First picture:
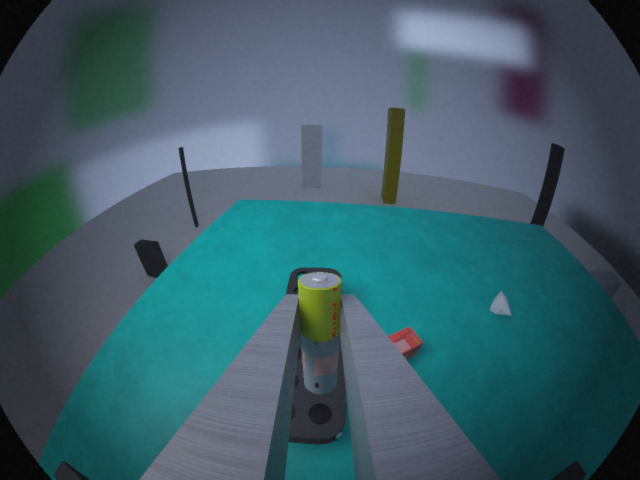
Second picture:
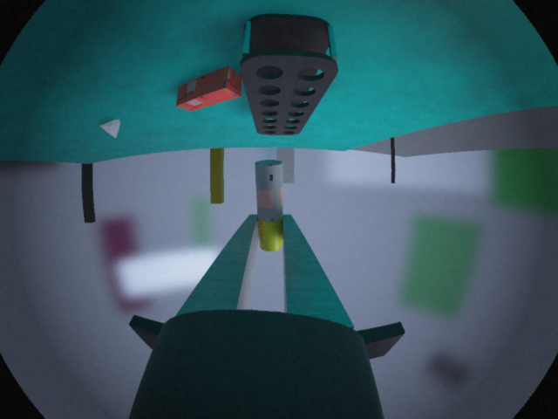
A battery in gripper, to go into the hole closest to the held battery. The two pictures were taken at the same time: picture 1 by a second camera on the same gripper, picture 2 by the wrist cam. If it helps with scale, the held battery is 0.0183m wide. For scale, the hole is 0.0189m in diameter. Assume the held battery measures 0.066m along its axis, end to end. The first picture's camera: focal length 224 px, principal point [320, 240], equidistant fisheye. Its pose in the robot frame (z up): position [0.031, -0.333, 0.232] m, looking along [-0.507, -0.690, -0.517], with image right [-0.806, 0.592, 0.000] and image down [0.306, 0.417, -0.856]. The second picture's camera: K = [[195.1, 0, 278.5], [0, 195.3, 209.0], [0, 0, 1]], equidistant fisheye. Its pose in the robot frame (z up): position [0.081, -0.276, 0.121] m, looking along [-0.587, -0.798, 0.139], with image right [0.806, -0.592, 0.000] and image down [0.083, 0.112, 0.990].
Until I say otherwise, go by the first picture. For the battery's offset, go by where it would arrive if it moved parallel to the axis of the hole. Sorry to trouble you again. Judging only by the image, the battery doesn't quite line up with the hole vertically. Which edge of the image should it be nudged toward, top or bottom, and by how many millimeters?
Bottom, 3.1 mm
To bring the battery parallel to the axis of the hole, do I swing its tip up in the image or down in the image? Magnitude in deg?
17.6° up
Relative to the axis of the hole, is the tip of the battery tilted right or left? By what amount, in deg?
0.3° right
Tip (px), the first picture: [320, 382]
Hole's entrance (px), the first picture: [320, 413]
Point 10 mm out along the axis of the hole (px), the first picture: [320, 410]
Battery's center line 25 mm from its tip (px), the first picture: [320, 351]
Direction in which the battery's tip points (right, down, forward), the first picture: [0.01, 0.97, 0.23]
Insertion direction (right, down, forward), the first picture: [0.00, 0.86, 0.52]
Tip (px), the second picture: [268, 162]
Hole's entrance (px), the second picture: [269, 73]
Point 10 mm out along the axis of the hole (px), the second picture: [269, 84]
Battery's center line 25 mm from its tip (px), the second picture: [269, 197]
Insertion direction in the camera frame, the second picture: [0.00, -0.99, -0.14]
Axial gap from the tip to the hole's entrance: 0.0644 m
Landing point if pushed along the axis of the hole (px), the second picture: [269, 75]
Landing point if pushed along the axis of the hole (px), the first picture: [320, 410]
